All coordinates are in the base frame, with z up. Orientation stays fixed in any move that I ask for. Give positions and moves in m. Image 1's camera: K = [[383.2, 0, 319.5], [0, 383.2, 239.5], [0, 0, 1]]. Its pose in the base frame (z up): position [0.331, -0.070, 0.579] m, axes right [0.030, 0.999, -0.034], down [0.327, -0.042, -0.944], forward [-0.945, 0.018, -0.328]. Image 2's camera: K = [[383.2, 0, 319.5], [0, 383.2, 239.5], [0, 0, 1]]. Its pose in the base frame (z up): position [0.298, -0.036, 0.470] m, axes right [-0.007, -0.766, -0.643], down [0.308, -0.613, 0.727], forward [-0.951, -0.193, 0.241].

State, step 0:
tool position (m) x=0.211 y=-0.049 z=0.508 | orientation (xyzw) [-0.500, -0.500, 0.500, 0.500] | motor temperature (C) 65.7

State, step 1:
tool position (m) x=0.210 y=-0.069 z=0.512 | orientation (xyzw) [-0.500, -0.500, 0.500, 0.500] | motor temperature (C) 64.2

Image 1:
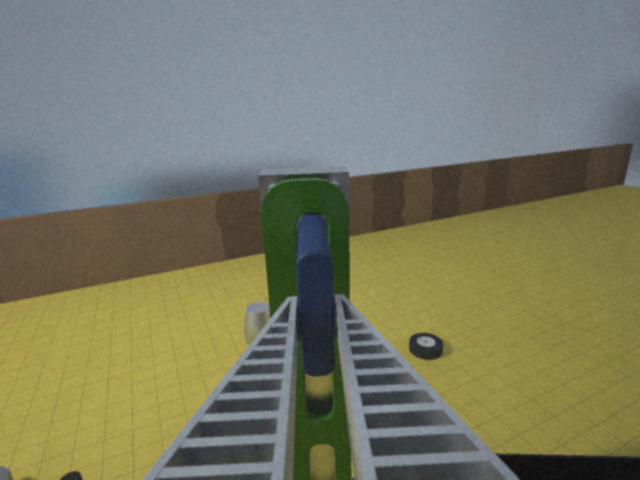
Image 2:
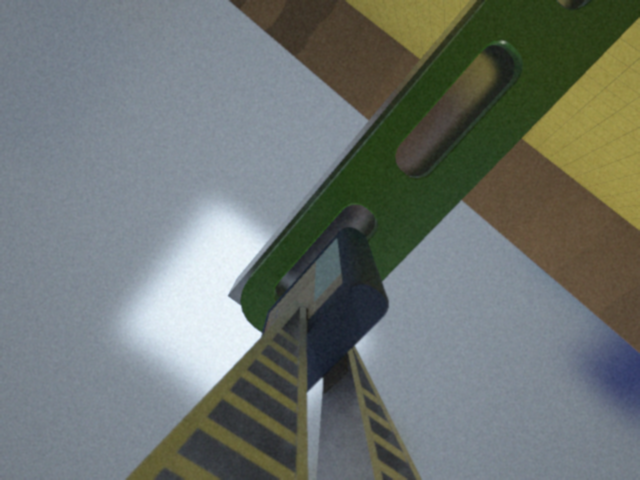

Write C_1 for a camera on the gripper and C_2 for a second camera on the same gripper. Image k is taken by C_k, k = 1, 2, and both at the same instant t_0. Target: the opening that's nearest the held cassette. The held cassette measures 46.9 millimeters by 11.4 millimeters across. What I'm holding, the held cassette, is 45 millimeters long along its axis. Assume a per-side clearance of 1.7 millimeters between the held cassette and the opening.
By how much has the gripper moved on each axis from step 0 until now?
x=-0.001 y=-0.020 z=0.004
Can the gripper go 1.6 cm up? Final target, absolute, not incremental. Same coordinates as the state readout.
x=0.210 y=-0.069 z=0.528
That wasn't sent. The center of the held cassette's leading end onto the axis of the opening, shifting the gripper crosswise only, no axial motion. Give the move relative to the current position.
x=0.000 y=0.000 z=-0.004
